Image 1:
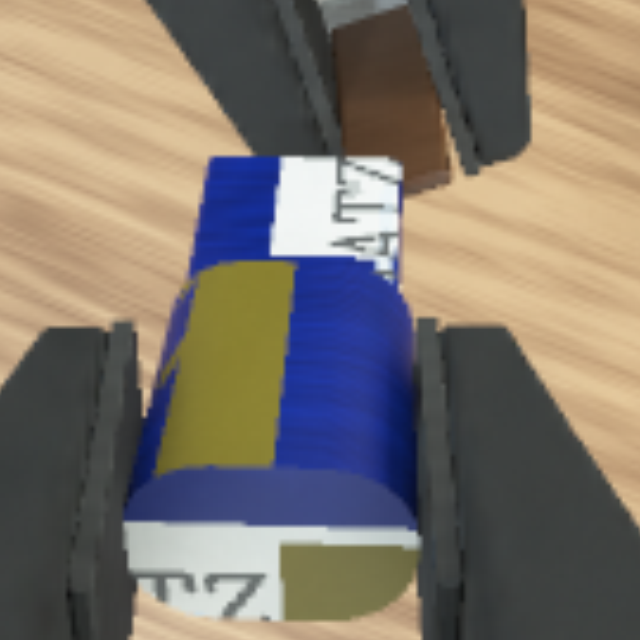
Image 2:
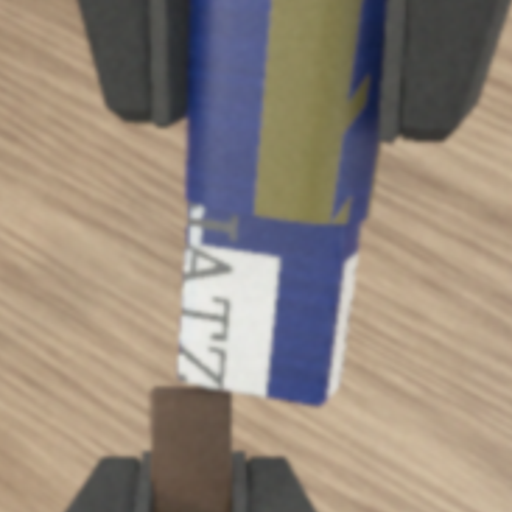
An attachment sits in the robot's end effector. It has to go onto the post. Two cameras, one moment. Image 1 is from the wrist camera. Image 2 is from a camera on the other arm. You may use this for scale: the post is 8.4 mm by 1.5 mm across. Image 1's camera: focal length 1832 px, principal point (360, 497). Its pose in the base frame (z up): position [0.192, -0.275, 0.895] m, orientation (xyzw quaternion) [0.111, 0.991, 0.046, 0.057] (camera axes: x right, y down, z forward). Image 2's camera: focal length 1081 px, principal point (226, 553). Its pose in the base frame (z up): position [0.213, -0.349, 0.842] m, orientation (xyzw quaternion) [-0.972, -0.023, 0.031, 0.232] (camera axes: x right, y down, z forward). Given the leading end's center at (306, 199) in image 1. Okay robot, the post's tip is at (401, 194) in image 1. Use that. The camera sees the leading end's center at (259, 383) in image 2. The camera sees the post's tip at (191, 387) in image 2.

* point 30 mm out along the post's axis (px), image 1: (439, 467)
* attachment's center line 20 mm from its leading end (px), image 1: (289, 361)
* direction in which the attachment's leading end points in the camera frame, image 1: [0.04, -0.67, 0.74]
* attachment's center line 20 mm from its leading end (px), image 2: (280, 167)
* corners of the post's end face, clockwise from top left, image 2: (150, 385), (231, 385), (232, 389), (149, 389)
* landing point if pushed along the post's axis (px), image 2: (259, 394)
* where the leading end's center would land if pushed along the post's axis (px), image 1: (305, 191)

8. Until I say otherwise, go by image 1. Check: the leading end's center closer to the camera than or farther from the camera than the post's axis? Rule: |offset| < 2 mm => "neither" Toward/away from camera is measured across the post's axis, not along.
neither

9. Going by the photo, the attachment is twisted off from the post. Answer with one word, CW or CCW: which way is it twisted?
CW

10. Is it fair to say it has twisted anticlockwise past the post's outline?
No

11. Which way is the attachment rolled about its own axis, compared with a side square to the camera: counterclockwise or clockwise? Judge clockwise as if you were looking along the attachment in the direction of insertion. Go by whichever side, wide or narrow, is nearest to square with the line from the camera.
counterclockwise

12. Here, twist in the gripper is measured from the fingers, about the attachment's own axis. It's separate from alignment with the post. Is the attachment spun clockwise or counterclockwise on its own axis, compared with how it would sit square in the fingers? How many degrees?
0 degrees

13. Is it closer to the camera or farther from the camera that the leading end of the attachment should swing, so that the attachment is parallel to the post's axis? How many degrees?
4 degrees closer

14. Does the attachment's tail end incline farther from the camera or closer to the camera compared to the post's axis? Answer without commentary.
closer

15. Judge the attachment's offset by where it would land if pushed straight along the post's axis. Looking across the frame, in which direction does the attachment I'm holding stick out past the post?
To the left.

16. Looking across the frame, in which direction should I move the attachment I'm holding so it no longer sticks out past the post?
To the right.

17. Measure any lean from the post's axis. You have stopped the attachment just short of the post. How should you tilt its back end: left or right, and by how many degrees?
Right, 6°
